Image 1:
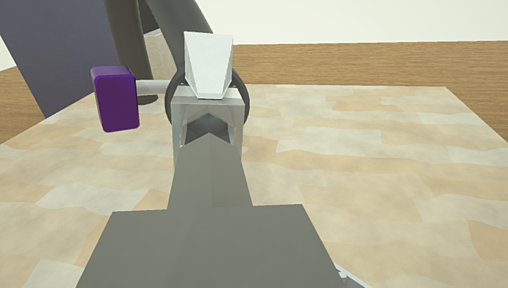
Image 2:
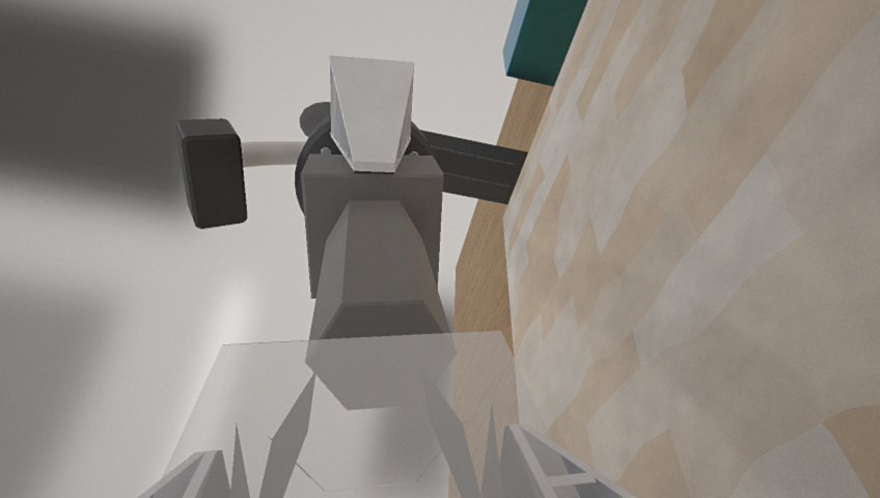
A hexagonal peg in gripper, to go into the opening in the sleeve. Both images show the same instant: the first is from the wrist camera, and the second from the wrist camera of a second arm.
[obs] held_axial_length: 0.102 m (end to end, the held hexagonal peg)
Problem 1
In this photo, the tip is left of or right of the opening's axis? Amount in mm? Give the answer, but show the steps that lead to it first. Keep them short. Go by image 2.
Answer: Tip at (383, 359), opening at (370, 426)
Gap along the axis ≈ 20.4 mm
Pushed straight in, it lands at (387, 426)
Its miss has a component of 17.3 px right
Scale that way ≈ 5.24 px/mm
Offset = 17.3 / 5.24 = 3.3 mm
Answer: Right, 3.3 mm
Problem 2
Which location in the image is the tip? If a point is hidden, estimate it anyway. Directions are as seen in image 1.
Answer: (209, 162)
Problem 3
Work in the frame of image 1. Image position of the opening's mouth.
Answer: (208, 141)
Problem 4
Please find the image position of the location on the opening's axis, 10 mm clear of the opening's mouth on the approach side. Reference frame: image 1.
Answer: (208, 148)
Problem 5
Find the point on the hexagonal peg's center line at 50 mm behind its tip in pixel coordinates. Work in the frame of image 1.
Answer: (210, 225)
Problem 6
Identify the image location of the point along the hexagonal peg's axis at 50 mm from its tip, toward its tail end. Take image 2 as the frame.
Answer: (376, 264)
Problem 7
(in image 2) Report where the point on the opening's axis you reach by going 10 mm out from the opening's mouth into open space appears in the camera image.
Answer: (369, 390)
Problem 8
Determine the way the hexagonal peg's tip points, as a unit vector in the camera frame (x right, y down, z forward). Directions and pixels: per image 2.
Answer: [0.15, 0.42, -0.90]
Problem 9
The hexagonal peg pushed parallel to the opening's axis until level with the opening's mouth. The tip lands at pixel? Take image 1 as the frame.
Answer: (208, 146)
